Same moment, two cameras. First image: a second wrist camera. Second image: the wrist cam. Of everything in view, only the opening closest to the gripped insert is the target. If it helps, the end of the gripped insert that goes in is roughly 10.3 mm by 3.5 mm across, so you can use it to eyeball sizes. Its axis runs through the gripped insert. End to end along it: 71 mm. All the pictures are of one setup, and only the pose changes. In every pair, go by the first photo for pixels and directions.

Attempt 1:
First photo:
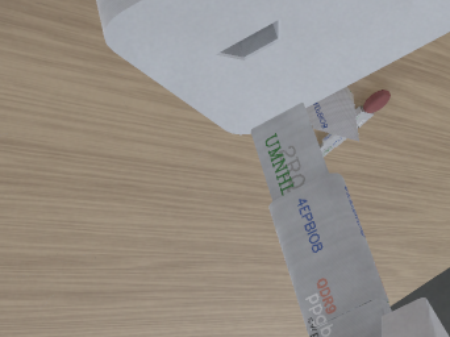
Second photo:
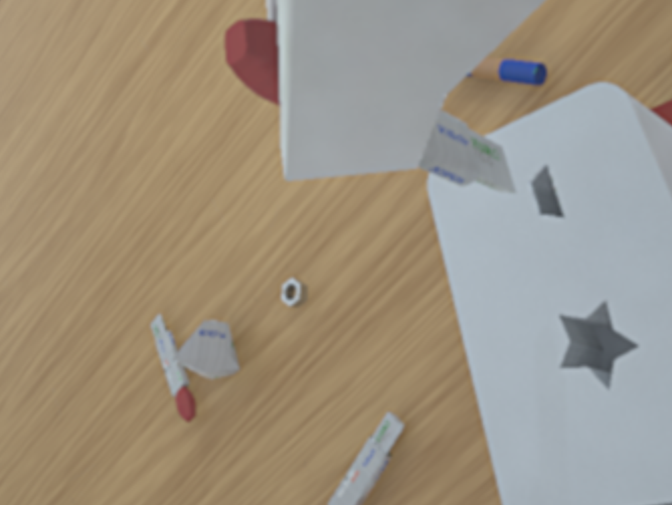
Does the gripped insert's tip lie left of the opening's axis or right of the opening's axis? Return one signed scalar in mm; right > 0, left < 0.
0.0
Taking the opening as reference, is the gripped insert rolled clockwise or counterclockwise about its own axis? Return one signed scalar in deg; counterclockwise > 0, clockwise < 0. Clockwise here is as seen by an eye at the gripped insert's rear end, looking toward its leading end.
0.0
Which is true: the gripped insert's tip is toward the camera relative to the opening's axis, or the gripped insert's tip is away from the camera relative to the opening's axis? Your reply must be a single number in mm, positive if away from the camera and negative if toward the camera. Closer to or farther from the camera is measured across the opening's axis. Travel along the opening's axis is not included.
0.0
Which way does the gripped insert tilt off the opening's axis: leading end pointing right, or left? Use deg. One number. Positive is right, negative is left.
0.0
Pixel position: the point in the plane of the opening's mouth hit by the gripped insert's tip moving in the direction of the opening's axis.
x=255, y=43

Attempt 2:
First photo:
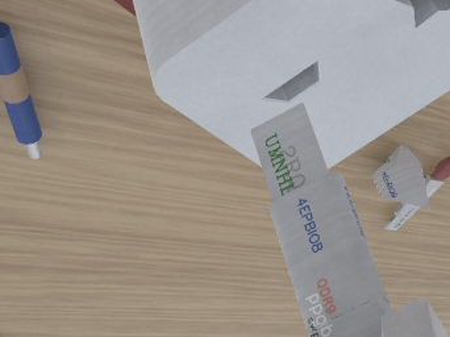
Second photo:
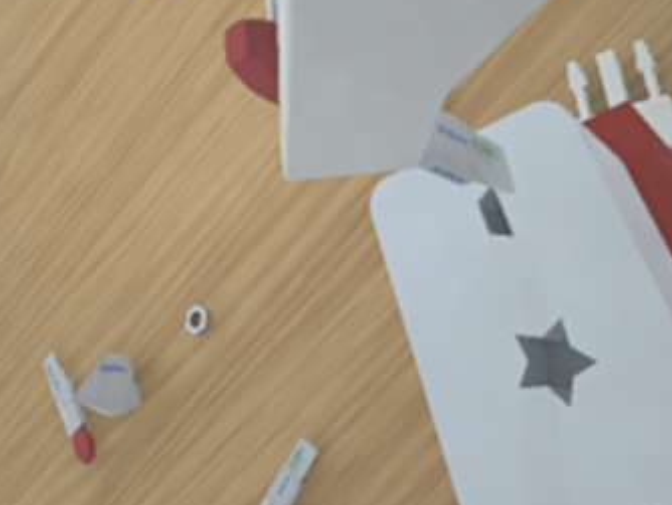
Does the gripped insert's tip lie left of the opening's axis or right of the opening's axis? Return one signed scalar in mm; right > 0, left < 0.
-4.8
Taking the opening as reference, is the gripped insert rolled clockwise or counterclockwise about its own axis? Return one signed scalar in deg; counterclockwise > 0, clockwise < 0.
-4.6
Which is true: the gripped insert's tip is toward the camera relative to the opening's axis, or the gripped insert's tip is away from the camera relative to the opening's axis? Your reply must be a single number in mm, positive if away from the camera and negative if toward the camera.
-7.1
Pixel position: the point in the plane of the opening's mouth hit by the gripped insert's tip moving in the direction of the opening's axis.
x=263, y=71

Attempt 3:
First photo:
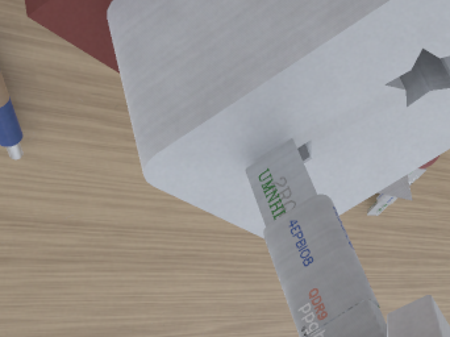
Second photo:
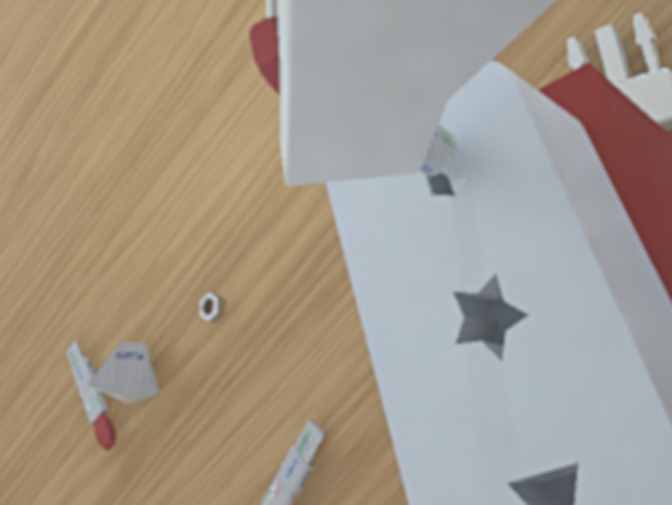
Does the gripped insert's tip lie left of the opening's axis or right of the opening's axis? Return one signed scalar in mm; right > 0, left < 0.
-2.2
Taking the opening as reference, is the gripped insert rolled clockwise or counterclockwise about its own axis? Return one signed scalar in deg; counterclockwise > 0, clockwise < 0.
-4.5
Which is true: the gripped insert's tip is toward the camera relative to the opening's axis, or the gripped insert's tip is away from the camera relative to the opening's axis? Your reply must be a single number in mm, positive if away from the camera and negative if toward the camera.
-4.8
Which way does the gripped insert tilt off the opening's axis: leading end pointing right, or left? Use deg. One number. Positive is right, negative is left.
-2.1
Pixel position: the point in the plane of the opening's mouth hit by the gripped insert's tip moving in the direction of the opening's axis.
x=272, y=154

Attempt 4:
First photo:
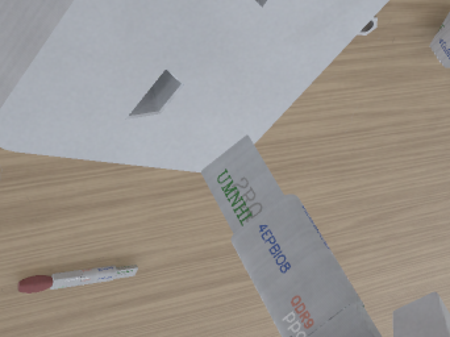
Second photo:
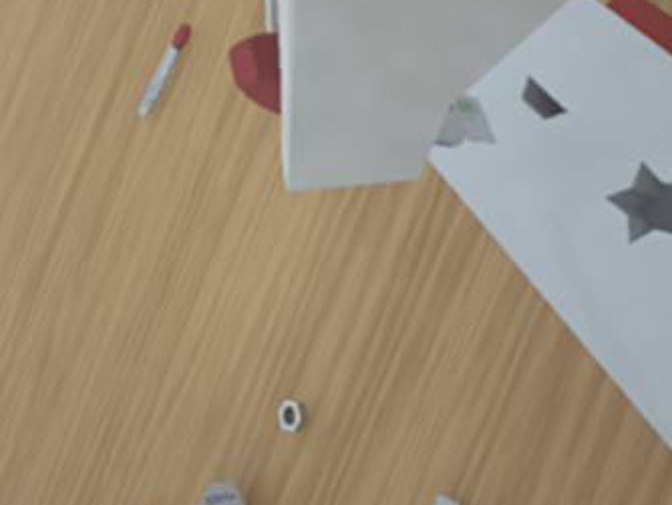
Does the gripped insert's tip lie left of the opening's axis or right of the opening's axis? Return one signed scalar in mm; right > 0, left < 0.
7.5
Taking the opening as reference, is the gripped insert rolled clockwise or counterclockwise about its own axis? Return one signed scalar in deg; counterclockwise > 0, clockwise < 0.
-23.3
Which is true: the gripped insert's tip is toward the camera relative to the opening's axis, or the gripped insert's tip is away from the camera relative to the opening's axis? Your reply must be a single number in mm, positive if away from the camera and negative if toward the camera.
6.6
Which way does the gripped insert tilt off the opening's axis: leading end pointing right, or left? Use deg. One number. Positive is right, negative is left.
-6.8
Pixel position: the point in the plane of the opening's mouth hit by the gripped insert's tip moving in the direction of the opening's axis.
x=208, y=104
